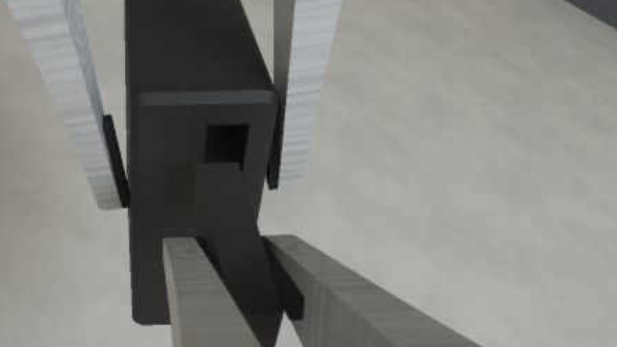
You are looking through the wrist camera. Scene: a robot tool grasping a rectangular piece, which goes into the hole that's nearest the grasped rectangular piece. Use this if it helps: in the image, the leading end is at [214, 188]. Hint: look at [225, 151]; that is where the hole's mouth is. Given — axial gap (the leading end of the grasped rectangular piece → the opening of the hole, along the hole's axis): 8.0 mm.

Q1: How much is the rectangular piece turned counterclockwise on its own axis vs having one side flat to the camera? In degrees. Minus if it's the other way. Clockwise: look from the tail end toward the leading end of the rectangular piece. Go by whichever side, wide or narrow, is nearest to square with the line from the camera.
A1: -15.0

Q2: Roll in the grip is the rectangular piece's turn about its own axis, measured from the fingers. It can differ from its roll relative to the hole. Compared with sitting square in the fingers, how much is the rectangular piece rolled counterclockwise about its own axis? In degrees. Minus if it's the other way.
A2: 0.0

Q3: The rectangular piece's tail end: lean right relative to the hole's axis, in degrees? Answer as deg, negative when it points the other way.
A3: 1.6

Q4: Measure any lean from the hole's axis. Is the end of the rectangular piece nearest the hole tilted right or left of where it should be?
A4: left

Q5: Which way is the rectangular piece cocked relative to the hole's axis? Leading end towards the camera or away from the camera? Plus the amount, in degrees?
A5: Towards, 0.9 degrees

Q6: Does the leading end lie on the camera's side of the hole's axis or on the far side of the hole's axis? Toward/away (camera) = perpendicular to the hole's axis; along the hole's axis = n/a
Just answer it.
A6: Far side

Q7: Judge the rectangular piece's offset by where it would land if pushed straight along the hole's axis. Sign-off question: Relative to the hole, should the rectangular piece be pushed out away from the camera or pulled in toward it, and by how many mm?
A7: In toward the camera, 2.9 mm
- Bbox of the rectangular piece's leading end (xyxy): [192, 162, 238, 212]
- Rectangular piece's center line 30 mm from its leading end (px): [242, 298]
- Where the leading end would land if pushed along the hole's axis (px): [209, 165]
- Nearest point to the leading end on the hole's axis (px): [230, 174]
